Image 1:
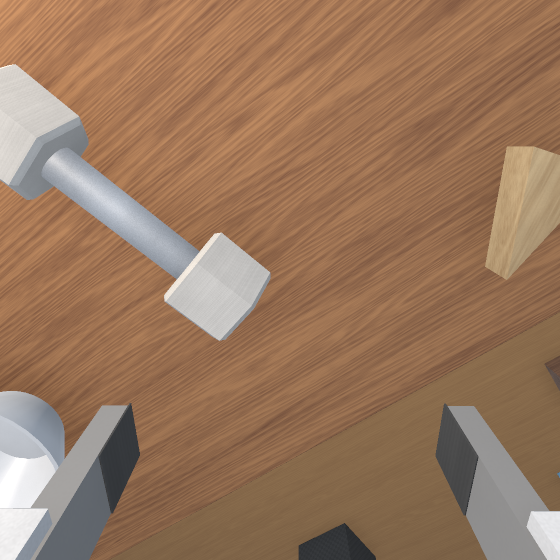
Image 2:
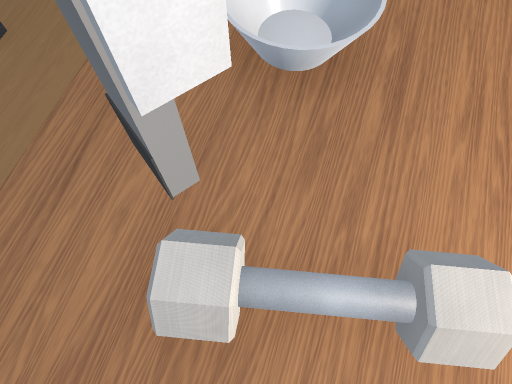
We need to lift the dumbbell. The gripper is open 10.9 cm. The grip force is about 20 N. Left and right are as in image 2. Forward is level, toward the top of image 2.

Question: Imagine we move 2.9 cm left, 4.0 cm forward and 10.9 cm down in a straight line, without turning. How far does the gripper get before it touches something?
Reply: All the way
